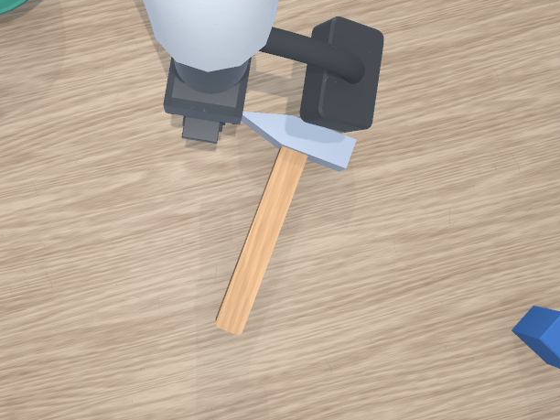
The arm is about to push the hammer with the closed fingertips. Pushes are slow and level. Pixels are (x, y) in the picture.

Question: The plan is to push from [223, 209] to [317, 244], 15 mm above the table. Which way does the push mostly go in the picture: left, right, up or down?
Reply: right

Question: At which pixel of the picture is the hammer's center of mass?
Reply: [299, 148]

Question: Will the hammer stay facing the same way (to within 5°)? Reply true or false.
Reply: false
